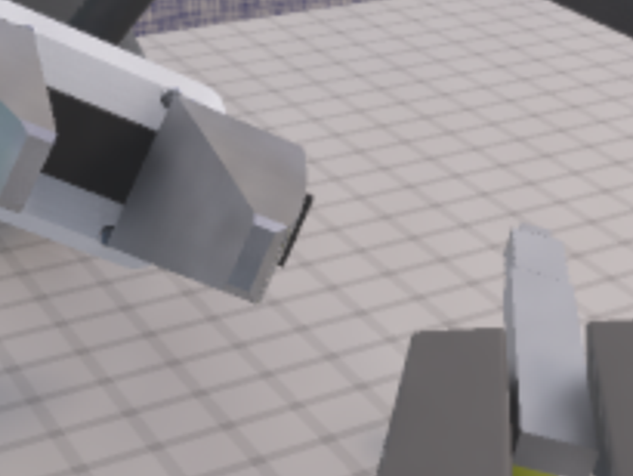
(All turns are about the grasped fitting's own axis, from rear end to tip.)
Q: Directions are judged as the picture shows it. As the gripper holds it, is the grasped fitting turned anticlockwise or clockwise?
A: Clockwise
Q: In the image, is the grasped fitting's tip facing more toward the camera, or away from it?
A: Away
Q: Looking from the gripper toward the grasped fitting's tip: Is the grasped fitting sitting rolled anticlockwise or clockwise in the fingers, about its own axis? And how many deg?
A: 19° clockwise
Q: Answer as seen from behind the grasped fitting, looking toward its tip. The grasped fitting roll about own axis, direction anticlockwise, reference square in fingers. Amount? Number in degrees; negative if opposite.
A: -19
